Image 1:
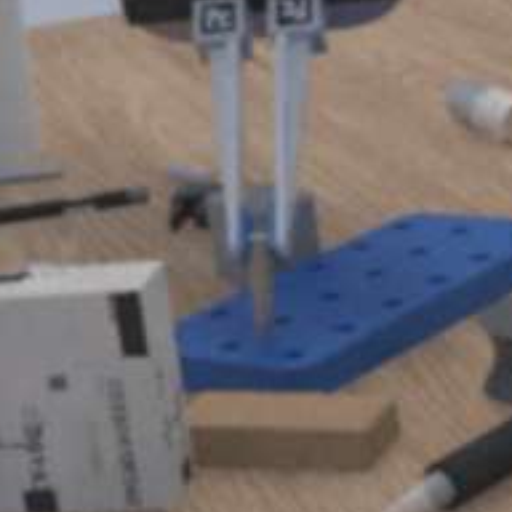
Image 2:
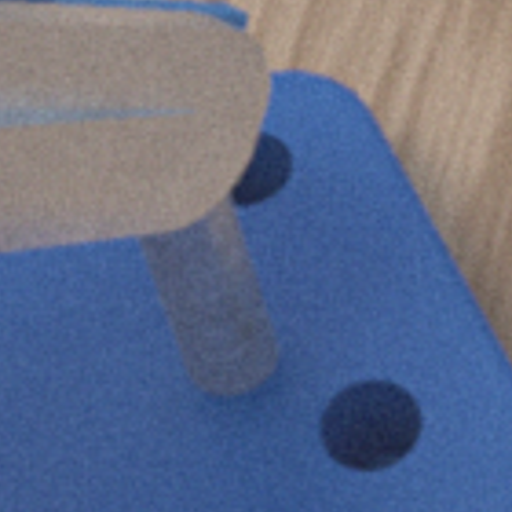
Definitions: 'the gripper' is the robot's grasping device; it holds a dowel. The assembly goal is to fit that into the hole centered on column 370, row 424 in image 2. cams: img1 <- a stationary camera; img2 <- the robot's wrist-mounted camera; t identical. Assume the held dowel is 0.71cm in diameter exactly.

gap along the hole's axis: 1 mm
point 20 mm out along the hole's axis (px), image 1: [221, 287]
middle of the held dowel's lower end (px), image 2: [232, 357]
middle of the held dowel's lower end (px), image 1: [265, 338]
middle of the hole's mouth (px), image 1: [229, 346]
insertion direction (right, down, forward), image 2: [0.19, 0.63, 0.75]
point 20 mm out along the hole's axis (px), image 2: [320, 269]

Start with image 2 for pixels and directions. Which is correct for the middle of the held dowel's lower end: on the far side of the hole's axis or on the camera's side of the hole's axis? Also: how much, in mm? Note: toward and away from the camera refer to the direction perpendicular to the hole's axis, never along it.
far side, 9 mm

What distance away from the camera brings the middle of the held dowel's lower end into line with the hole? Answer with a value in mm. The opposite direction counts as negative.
-9
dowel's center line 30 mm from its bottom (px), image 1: [259, 251]
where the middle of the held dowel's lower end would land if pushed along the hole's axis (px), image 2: [236, 365]
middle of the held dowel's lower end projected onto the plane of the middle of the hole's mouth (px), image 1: [266, 342]

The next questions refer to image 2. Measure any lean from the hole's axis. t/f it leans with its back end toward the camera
false

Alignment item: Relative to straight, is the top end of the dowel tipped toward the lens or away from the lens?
The top end is tipped 7° away from the lens.

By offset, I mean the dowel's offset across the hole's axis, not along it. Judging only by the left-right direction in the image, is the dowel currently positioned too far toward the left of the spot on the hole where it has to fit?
Yes

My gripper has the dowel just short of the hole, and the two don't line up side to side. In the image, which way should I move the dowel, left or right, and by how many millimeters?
Right, 8 mm
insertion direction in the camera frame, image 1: [0.13, 0.95, 0.29]
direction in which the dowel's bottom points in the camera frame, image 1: [0.06, 0.92, 0.39]

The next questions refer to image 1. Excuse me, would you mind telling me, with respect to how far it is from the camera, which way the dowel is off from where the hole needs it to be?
Too near the camera

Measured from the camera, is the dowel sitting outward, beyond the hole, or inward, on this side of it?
Inward

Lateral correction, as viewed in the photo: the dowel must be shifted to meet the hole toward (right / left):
Left
